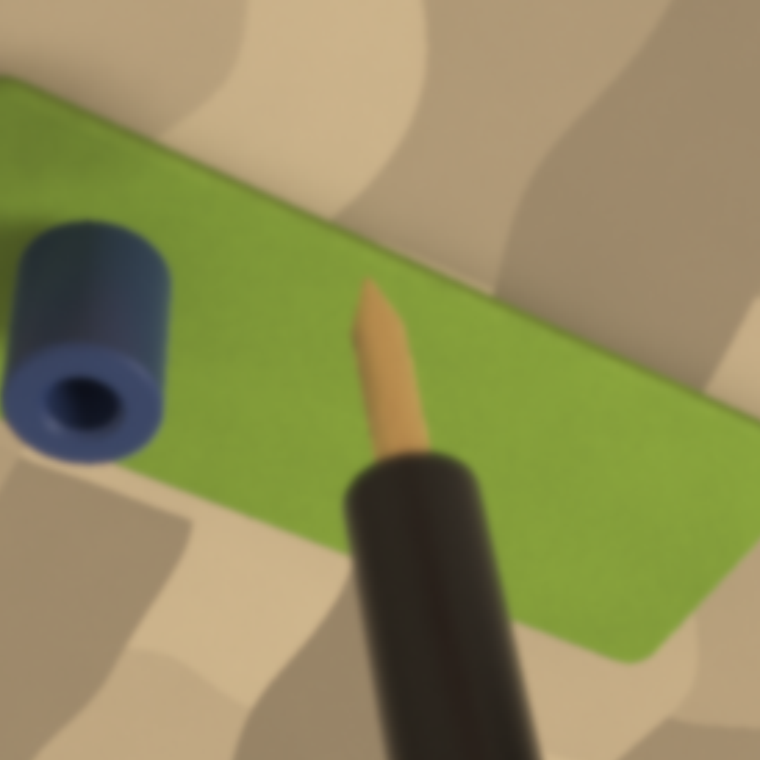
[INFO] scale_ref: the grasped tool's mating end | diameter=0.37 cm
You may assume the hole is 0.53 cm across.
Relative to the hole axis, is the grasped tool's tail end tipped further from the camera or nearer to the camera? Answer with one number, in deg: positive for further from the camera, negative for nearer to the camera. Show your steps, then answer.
If it were straight, the grasped tool would be seen about 38° from end-on
It's seen about 40° from end-on
Its tail end leans 40 - 38 = 2° further from the camera, so its tip points nearer to the camera
=> 2
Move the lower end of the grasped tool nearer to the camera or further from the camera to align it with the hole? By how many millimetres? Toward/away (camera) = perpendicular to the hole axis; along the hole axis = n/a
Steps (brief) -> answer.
Tip at (367, 280), hole at (81, 409)
Gap along the axis ≈ 2.7 mm
Pushed straight in, it lands at (366, 256)
Its miss has a component of 170.2 px nearer to the camera
Scale that way ≈ 10.83 px/mm
Offset = 170.2 / 10.83 = 15.7 mm
=> further, 15.7 mm
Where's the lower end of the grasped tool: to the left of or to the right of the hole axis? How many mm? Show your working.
Tip at (367, 280), hole at (81, 409)
Gap along the axis ≈ 2.7 mm
Pushed straight in, it lands at (366, 256)
Its miss has a component of 277.8 px to the right
Scale that way ≈ 14.07 px/mm
Offset = 277.8 / 14.07 = 19.7 mm
=> right, 19.7 mm
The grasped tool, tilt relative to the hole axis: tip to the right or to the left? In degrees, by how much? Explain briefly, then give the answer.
Tip at (367, 280)
30 mm back along its center line: (430, 592)
If it were straight, that would be at (373, 585)
The difference has a component of 57.4 px to the right
At about 16.32 px/mm, that's 57.4 / 16.32 = 3.5 mm
Its tail end leans asin(3.5 / 30) = 7° that way, so its tip points to the left
=> left, 7°
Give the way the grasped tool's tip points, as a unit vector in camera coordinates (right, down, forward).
[-0.19, -0.74, 0.65]
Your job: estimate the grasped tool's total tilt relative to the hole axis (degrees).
7°
